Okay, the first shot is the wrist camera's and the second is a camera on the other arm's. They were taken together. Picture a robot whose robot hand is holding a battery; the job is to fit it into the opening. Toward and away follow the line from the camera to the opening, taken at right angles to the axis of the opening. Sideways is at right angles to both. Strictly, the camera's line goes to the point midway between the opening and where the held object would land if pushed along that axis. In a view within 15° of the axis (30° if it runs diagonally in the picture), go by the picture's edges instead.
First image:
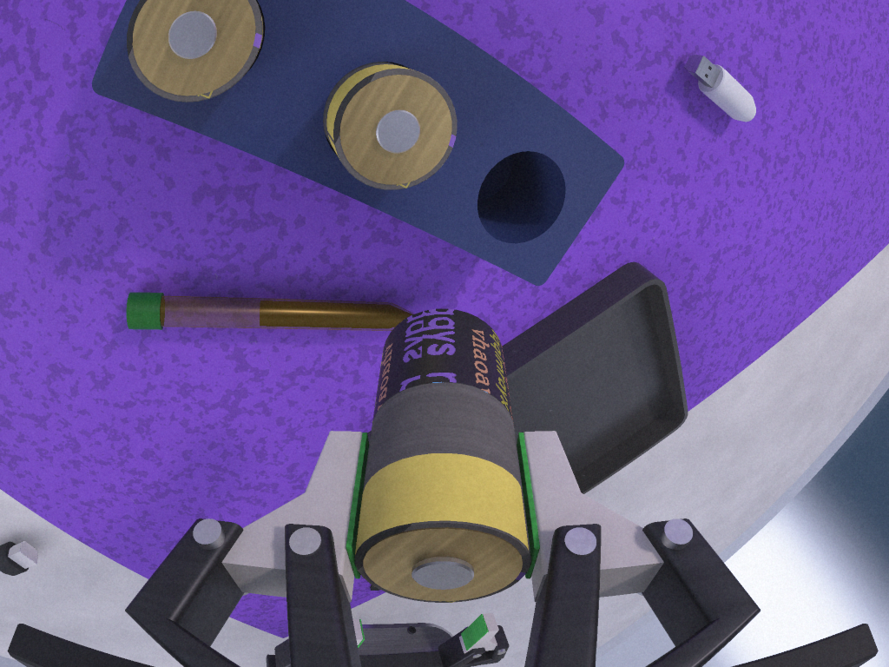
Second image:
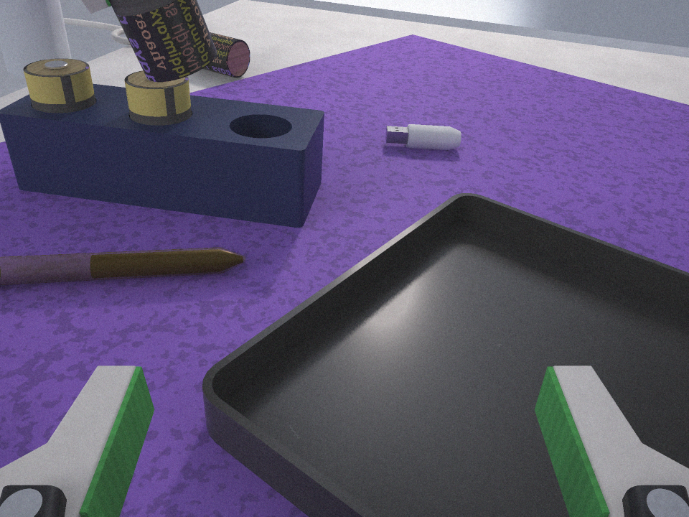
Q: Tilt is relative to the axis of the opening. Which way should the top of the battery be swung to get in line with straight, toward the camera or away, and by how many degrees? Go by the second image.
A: Away from the camera, 5°
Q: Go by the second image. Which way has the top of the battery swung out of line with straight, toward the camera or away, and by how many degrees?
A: Toward the camera, 5°
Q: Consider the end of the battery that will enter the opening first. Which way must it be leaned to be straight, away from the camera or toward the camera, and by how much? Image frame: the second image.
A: Toward the camera, 5°
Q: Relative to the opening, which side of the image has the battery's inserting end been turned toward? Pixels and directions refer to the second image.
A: Right
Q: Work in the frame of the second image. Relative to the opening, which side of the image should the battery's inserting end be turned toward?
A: Left
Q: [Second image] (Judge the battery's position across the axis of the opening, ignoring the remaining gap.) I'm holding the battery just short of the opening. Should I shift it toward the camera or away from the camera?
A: I should shift it away from the camera.
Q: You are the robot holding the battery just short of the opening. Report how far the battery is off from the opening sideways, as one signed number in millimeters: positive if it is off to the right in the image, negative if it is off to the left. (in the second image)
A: -28.6 mm
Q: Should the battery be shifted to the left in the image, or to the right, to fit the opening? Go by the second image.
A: It should be shifted to the right.
